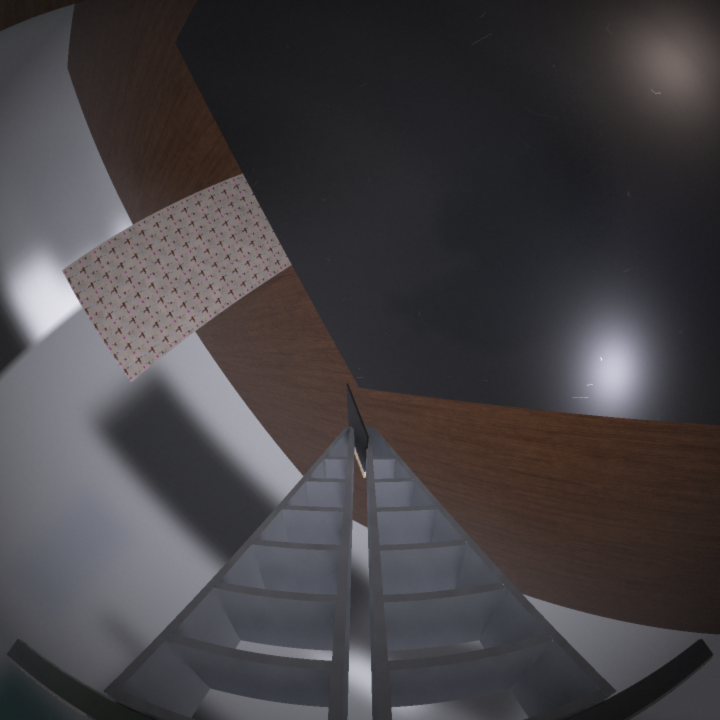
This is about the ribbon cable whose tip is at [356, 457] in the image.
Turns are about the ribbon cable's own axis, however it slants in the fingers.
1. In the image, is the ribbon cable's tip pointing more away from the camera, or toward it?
Away
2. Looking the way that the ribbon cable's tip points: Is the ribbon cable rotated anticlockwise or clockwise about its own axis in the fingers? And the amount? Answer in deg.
19° anticlockwise
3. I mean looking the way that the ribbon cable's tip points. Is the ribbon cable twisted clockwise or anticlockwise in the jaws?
Anticlockwise
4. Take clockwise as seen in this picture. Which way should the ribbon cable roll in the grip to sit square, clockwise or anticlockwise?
Clockwise
